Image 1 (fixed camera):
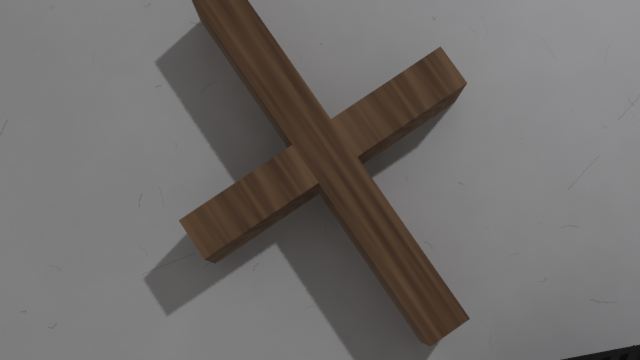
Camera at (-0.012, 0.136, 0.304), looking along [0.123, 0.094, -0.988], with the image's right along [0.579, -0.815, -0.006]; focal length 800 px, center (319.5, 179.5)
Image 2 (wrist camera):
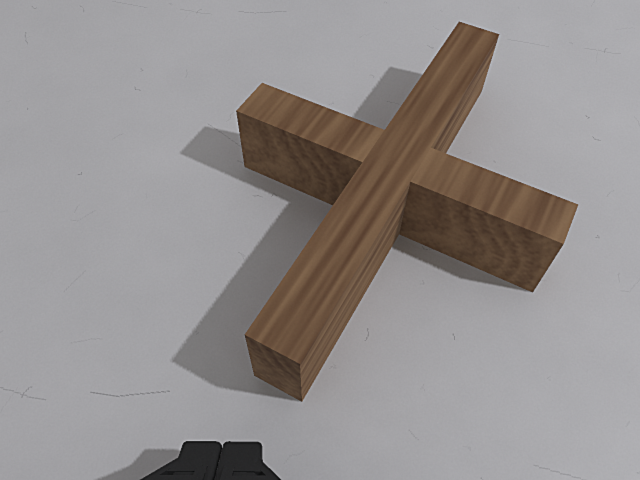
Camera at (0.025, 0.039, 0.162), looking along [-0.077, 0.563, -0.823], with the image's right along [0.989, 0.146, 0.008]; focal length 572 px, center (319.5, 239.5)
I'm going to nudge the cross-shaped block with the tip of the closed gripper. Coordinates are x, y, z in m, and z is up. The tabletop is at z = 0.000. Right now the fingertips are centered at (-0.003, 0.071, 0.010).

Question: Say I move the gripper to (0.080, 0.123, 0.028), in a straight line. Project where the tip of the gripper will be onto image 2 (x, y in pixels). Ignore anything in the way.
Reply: (564, 295)

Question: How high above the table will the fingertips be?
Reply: 0.028 m

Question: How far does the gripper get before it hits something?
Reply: All the way
